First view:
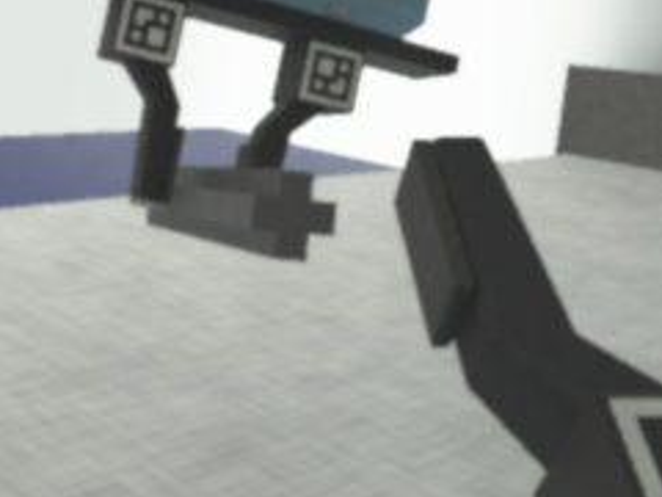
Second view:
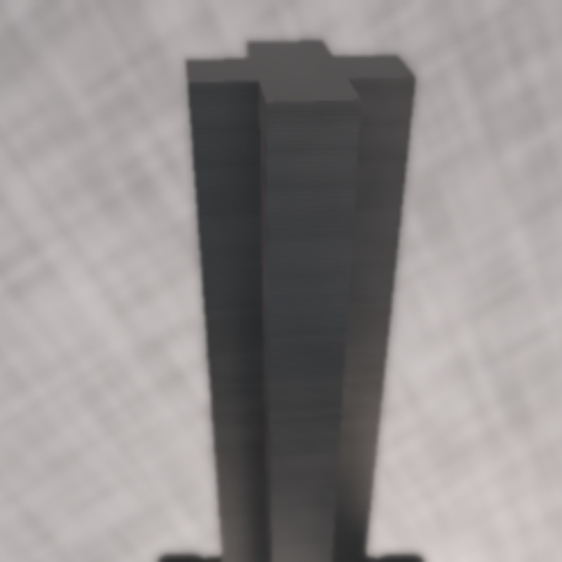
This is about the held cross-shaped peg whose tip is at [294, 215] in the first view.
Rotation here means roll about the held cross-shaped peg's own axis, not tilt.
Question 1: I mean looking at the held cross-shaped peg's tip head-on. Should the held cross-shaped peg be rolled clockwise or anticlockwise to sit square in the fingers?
Clockwise
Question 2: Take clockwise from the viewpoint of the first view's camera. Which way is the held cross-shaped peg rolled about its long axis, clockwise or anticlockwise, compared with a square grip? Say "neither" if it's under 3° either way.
Anticlockwise
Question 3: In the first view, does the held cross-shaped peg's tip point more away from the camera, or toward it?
Toward
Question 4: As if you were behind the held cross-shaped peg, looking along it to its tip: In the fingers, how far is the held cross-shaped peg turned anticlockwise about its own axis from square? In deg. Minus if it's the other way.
-7
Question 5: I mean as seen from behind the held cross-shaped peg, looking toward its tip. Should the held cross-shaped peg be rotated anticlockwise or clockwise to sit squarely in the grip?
Anticlockwise
